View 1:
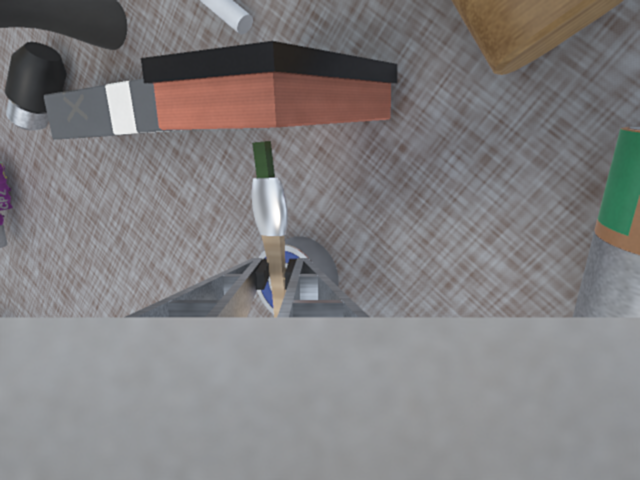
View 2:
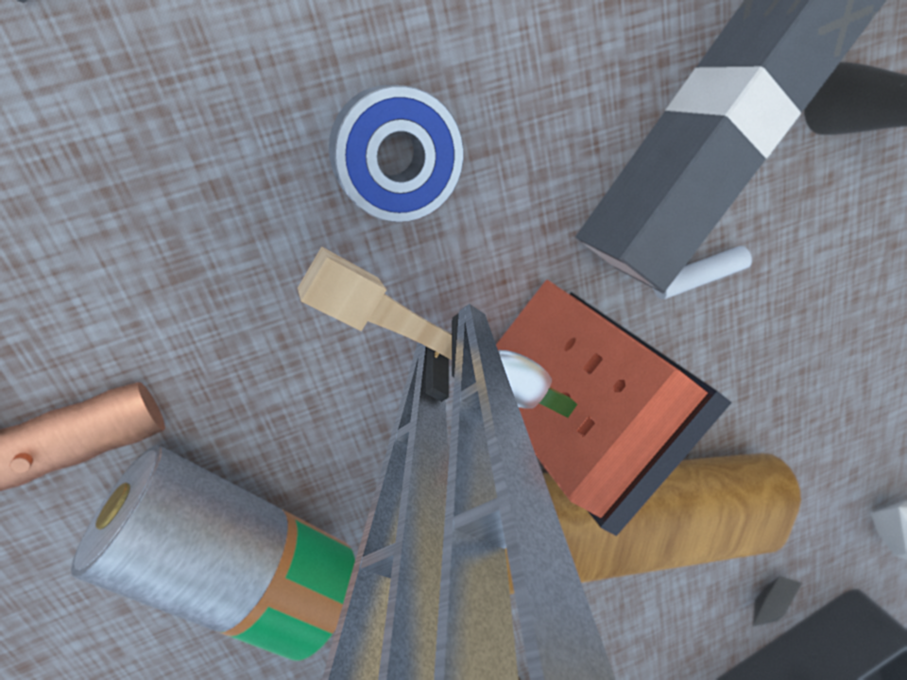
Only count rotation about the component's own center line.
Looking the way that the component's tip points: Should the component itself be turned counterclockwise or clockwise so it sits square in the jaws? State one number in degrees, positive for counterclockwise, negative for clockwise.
-32
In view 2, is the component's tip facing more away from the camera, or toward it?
away
